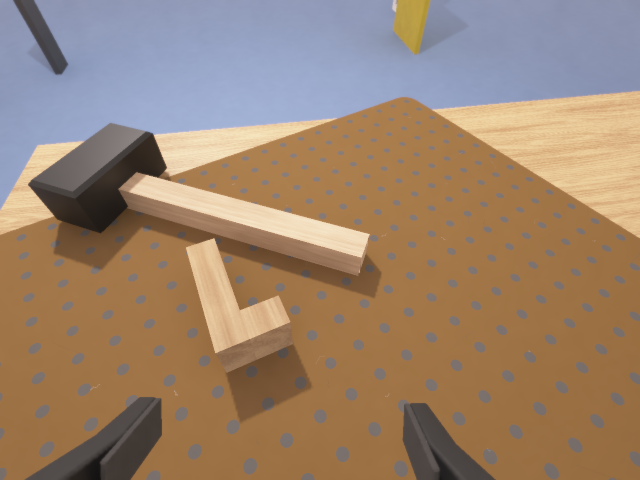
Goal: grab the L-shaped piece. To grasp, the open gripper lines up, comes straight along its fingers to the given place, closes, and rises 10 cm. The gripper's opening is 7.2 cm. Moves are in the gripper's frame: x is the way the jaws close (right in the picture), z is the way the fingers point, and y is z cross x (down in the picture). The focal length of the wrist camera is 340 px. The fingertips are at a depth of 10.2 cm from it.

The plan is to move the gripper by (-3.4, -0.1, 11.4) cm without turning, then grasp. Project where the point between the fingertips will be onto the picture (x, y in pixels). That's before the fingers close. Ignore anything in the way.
(249, 305)

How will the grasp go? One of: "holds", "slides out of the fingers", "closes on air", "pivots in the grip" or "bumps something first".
holds
